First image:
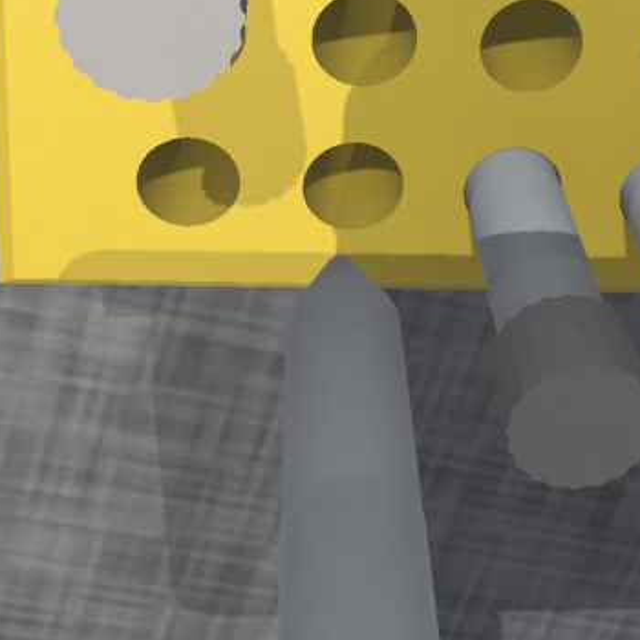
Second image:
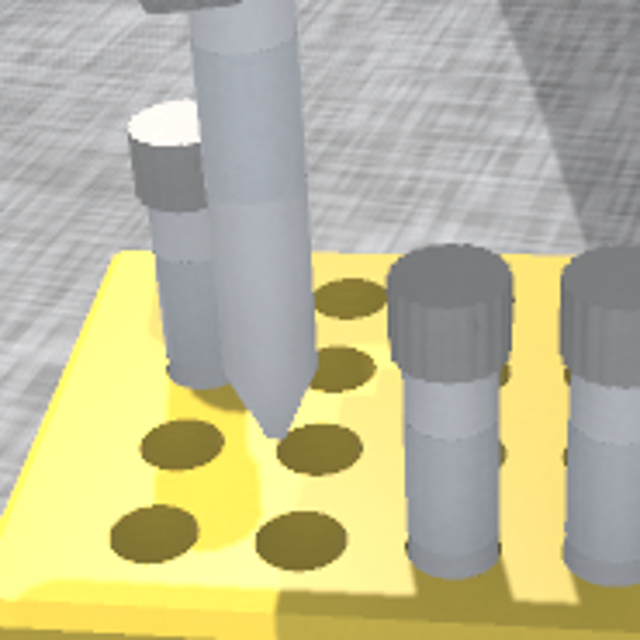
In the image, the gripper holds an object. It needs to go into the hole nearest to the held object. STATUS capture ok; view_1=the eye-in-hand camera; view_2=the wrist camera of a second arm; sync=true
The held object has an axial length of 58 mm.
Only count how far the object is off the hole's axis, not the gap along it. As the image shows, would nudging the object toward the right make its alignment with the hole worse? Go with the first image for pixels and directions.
No
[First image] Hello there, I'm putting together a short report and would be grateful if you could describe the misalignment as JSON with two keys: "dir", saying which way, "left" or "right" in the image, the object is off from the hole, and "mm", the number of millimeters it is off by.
{"dir": "left", "mm": 2}
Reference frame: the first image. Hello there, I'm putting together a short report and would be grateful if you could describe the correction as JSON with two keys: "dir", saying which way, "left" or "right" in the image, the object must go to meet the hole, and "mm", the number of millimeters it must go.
{"dir": "right", "mm": 2}
